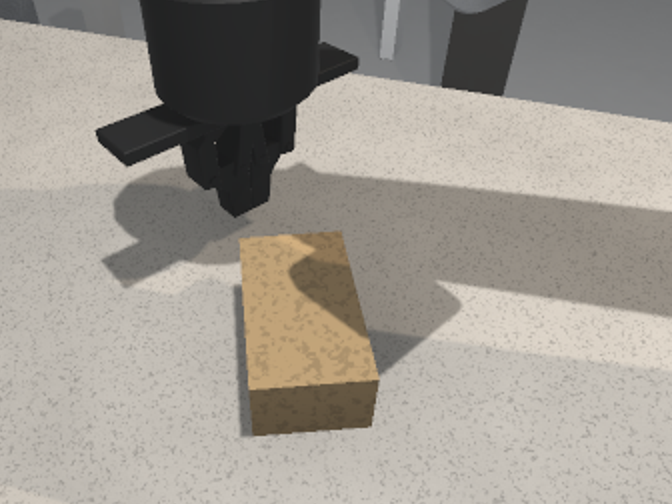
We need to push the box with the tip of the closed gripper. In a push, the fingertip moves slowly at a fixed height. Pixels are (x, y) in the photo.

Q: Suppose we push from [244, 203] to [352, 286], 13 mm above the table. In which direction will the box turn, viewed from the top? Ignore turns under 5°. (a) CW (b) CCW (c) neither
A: a
